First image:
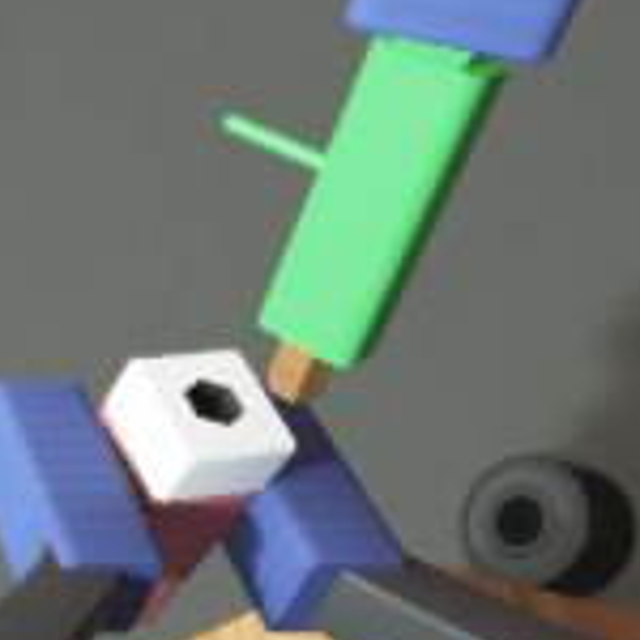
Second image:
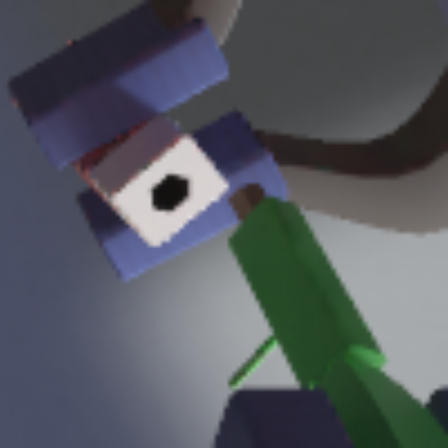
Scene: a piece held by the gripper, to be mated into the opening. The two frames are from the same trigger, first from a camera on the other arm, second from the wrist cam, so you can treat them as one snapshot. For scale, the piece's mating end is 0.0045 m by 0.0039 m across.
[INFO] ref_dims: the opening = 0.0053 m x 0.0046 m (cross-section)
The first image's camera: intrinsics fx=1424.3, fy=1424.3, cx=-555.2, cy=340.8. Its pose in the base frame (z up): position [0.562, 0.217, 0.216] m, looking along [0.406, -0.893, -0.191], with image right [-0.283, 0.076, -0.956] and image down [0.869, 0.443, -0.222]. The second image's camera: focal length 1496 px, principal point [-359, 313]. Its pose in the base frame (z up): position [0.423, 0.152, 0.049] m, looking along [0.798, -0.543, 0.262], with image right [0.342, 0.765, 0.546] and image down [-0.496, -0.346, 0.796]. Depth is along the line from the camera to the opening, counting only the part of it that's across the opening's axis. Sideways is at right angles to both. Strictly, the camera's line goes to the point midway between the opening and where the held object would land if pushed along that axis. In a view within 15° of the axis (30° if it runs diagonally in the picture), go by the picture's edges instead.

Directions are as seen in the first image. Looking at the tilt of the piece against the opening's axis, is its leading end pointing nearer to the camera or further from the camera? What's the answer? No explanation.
Nearer

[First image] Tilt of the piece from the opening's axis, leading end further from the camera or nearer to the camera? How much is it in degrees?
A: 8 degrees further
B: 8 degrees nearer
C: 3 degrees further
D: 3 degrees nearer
B

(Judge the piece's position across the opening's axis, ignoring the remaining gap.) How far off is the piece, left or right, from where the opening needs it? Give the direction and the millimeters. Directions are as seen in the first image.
4.3 mm right

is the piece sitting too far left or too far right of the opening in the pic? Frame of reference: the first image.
too far right

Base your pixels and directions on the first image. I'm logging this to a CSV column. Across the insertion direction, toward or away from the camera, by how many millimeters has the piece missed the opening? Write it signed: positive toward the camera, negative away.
3.6
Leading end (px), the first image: [293, 387]
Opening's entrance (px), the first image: [214, 402]
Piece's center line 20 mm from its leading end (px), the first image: [382, 186]
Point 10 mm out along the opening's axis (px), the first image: [264, 333]
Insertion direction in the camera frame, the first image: [-0.02, 0.63, 0.77]
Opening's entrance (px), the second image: [170, 193]
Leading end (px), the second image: [247, 197]
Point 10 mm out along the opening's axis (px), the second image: [209, 229]
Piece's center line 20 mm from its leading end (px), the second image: [306, 305]
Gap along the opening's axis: 9.5 mm
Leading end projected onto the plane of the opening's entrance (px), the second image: [208, 163]
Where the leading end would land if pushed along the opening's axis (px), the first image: [242, 451]

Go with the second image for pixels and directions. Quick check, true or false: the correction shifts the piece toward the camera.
True
